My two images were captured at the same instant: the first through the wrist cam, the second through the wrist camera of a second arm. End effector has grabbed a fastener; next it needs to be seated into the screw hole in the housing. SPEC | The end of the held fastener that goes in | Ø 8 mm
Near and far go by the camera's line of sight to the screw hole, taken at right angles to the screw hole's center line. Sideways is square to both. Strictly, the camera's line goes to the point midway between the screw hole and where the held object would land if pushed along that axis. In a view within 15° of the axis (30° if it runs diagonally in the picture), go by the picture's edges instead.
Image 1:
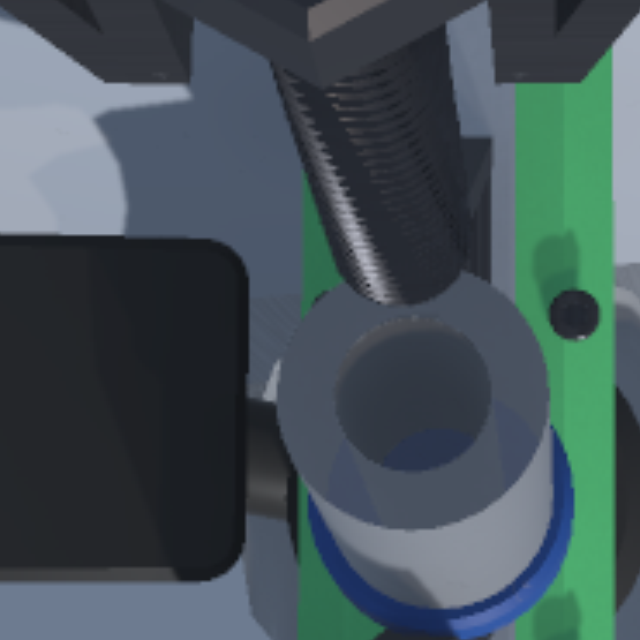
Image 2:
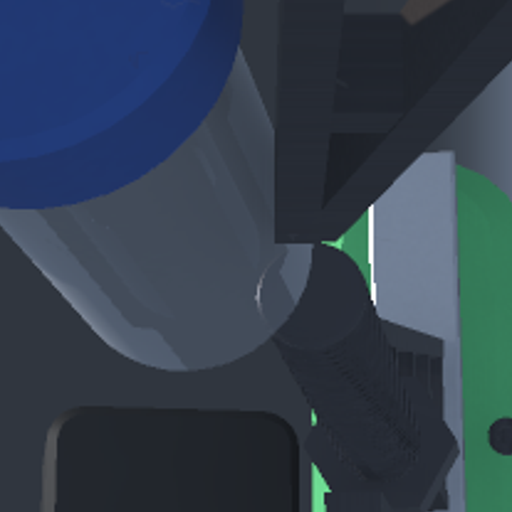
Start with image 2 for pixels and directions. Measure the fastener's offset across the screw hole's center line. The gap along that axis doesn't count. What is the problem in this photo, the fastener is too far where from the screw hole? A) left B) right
B
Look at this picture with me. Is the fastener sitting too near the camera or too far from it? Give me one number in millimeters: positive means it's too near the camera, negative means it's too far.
+3 mm
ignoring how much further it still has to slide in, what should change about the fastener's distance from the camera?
make it farther
